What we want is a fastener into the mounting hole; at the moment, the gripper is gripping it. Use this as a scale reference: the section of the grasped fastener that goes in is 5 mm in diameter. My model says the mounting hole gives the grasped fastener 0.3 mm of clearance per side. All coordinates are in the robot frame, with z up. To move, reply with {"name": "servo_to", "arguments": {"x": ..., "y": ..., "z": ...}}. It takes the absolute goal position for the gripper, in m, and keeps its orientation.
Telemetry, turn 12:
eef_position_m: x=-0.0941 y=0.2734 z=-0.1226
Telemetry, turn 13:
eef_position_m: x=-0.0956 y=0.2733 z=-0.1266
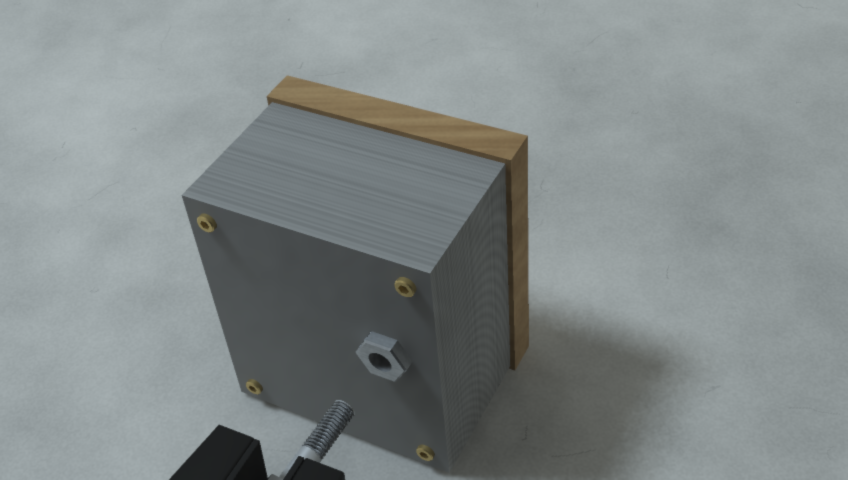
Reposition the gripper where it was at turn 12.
{"name": "servo_to", "arguments": {"x": -0.0941, "y": 0.2734, "z": -0.1226}}
